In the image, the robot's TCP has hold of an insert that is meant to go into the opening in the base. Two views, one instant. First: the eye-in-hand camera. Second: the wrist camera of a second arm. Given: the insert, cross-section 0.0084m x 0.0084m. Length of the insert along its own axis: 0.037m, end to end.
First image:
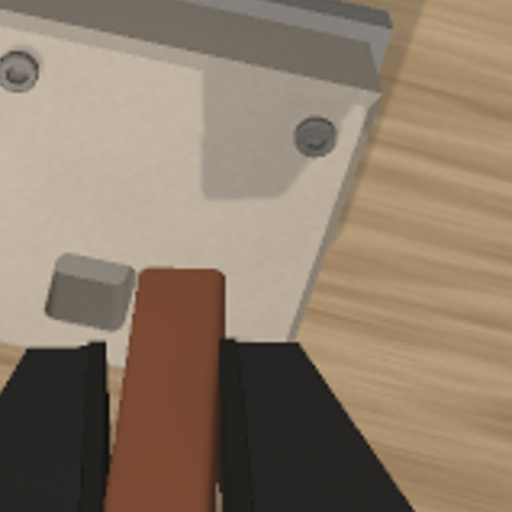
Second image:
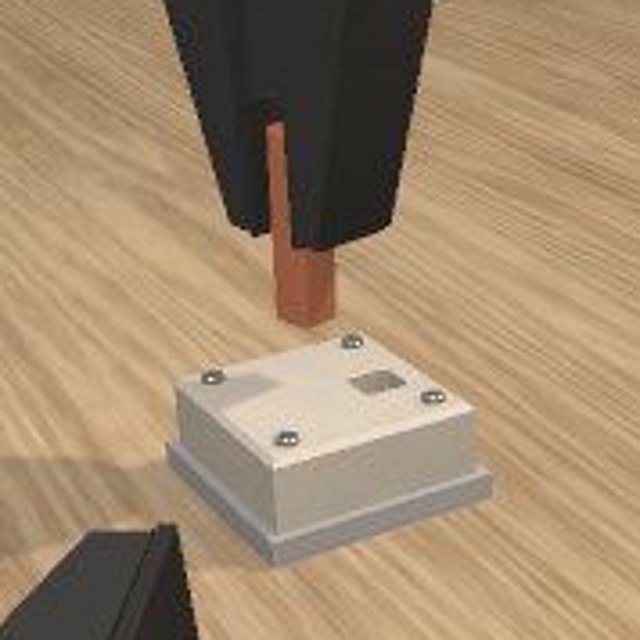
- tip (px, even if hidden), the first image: (182, 301)
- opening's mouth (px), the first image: (90, 293)
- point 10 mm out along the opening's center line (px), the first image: (85, 348)
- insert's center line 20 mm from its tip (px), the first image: (170, 428)
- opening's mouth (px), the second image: (376, 381)
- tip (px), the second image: (306, 317)
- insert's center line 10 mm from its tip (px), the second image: (304, 267)
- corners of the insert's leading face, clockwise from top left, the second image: (277, 318), (308, 305), (335, 317), (305, 330)
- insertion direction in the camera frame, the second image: [0.01, 0.92, 0.38]
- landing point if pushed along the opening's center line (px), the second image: (310, 379)
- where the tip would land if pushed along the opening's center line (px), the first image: (181, 235)
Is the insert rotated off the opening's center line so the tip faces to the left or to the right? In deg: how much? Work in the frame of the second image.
left, 1°
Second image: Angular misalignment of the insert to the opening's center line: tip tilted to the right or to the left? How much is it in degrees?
left, 1°
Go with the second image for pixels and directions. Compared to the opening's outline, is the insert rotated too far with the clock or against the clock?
against
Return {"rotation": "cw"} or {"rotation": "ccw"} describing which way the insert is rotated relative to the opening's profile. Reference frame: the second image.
{"rotation": "ccw"}
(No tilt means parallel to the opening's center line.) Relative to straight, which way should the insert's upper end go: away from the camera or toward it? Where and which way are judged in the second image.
Its upper end should go away from the camera.
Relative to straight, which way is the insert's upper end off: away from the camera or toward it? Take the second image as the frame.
Its upper end is off toward the camera.
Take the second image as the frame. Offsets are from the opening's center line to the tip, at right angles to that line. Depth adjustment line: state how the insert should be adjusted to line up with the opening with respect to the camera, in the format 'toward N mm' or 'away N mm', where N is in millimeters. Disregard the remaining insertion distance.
toward 3 mm
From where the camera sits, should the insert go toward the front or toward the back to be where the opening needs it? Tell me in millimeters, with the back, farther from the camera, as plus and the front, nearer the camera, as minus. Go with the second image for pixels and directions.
-3 mm
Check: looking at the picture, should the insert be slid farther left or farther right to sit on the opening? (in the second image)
Farther right
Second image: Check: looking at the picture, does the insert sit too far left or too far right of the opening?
Too far left
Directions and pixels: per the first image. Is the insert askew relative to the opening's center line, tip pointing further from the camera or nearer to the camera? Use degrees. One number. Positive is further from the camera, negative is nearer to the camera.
1
